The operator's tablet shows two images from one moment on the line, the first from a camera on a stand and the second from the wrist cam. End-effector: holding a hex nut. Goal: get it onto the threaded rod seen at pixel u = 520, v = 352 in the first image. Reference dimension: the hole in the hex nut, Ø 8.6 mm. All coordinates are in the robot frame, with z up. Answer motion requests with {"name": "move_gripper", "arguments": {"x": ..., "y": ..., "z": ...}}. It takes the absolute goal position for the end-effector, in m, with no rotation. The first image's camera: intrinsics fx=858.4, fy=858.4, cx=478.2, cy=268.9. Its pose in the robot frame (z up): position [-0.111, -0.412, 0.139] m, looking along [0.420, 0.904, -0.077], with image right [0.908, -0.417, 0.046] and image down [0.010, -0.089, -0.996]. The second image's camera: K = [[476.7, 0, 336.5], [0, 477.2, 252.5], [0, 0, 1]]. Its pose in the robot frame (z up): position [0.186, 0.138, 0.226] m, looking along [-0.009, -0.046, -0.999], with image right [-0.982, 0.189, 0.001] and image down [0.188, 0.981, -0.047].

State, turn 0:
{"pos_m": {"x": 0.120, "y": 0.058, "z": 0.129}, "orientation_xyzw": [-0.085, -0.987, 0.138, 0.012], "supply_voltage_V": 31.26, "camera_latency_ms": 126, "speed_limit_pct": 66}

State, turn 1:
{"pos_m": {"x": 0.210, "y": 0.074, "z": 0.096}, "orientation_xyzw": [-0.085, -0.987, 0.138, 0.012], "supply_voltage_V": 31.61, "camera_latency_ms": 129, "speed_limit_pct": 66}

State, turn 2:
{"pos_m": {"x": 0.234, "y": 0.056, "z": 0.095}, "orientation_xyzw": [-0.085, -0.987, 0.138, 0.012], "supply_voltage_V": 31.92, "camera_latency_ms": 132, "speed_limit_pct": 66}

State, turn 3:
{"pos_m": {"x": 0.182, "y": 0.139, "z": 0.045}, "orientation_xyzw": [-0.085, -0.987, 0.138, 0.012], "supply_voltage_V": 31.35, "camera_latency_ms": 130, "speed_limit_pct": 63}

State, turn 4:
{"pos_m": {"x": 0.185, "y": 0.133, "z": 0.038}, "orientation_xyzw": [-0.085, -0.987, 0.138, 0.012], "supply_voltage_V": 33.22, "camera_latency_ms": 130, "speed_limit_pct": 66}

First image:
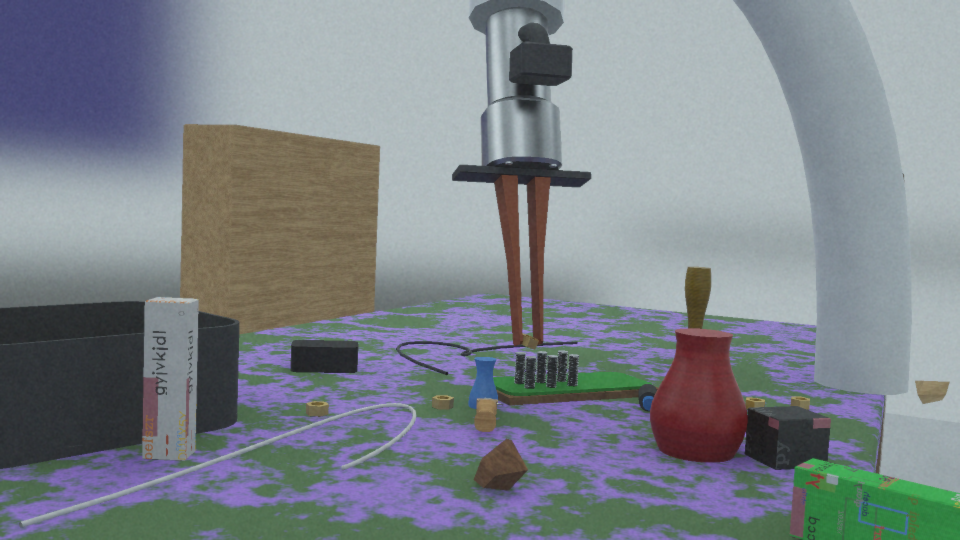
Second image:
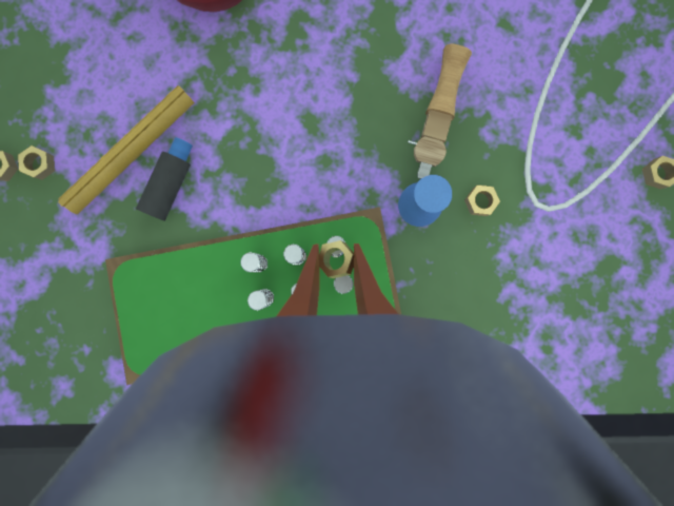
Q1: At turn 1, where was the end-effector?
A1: {"x": 0.210, "y": 0.074, "z": 0.096}
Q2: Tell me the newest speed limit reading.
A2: 66%
